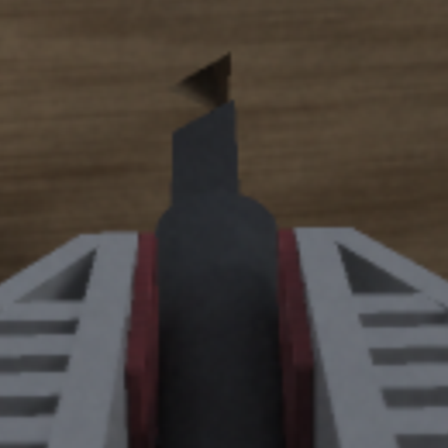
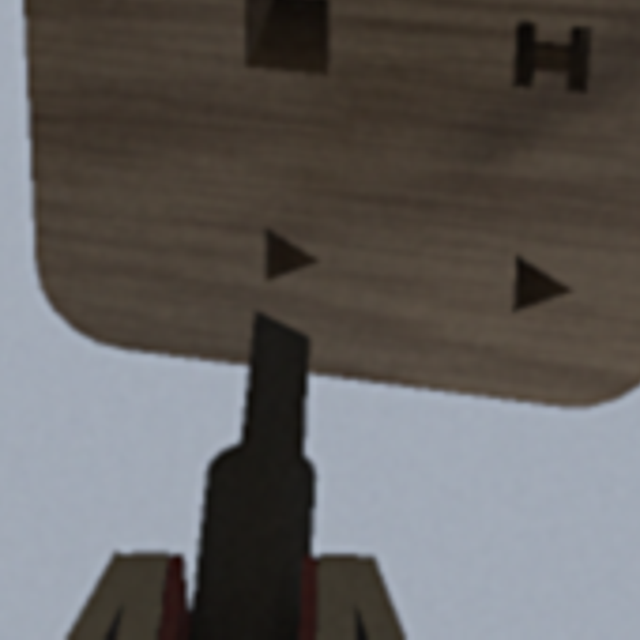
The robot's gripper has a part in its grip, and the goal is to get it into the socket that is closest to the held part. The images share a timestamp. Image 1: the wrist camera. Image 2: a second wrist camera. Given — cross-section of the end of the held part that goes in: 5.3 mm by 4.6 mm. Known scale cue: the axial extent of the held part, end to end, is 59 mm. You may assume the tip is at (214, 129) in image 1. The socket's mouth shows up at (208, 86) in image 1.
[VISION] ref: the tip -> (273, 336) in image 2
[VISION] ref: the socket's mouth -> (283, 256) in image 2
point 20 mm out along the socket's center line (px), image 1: (249, 220)
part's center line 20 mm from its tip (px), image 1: (217, 287)
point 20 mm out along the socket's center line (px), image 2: (233, 437)
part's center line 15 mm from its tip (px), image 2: (260, 490)
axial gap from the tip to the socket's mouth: 8.6 mm
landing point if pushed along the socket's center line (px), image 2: (292, 266)
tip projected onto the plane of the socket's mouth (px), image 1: (198, 77)
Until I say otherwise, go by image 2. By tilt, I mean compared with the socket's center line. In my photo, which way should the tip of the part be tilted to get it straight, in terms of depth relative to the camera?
Toward the camera
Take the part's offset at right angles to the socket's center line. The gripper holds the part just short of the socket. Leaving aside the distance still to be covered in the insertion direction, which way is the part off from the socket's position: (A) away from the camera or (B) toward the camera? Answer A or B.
A
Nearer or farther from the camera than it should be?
farther
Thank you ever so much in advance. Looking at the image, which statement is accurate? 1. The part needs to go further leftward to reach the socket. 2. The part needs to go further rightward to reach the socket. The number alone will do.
1
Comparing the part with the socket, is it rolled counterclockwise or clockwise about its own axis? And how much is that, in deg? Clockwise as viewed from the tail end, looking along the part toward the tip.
2 degrees counterclockwise
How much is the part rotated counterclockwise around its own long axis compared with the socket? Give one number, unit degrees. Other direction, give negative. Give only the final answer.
+2
